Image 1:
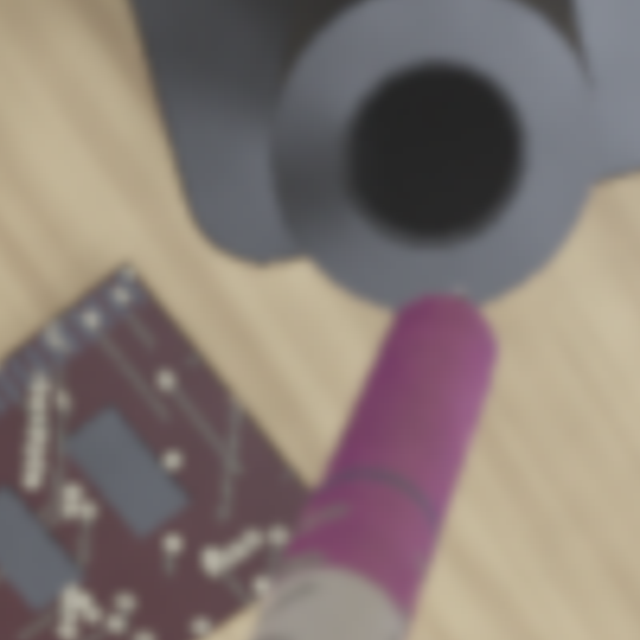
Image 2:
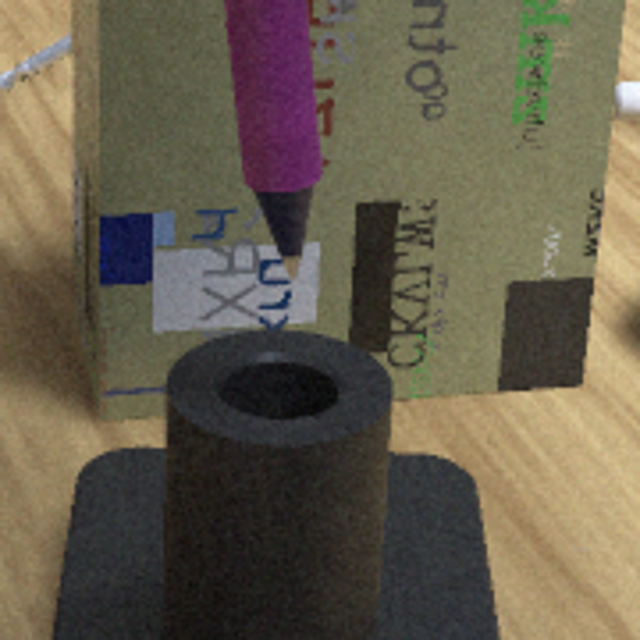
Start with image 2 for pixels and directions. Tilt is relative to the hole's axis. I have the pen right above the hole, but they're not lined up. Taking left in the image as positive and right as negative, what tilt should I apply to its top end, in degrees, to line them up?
-8°
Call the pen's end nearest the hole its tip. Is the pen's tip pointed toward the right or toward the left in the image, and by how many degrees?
Toward the right, 8°
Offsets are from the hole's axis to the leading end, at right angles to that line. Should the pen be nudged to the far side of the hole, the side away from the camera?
Yes
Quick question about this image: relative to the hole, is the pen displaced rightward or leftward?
It's displaced rightward.
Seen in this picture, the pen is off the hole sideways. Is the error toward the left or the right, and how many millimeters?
Toward the right, 0.9 mm
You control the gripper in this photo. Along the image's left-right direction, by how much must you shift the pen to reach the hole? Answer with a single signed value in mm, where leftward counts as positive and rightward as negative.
+0.9 mm
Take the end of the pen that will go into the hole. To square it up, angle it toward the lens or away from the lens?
Away from the lens
